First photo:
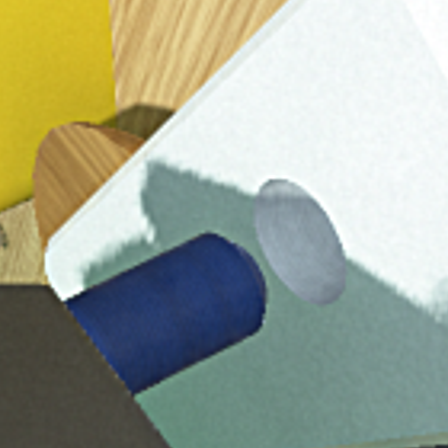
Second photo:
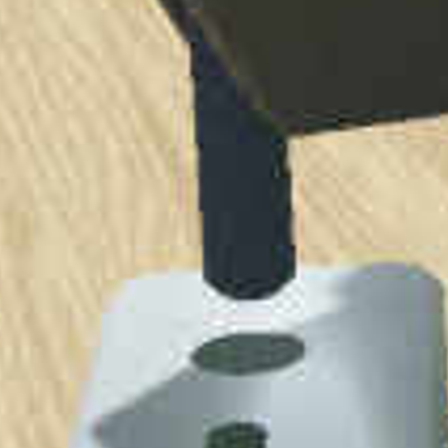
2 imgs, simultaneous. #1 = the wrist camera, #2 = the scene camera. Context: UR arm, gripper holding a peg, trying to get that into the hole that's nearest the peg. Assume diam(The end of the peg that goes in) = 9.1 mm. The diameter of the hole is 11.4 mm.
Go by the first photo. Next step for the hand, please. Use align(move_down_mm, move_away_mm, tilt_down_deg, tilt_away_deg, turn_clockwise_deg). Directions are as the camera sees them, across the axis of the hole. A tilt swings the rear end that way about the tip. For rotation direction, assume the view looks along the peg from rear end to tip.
align(-0.5, 0.7, 0, 0, 0)
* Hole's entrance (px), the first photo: [297, 242]
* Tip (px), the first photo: [243, 276]
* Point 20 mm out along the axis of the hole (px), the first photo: [91, 344]
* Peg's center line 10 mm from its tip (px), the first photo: [138, 328]
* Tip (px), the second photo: [251, 290]
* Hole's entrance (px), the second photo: [249, 352]
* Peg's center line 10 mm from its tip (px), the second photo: [245, 192]
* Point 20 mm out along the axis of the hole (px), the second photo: [237, 157]
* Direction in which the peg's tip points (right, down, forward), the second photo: [0.05, 0.98, 0.17]
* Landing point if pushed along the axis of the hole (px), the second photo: [254, 349]
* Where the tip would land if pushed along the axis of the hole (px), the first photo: [304, 246]
